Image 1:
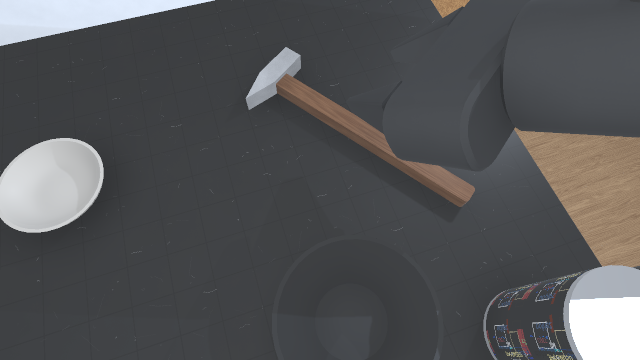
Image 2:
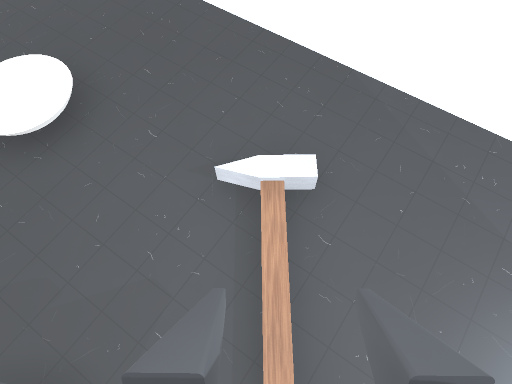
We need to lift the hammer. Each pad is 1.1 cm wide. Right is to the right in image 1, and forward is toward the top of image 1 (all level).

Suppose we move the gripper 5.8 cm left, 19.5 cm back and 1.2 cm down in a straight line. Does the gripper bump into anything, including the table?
No.
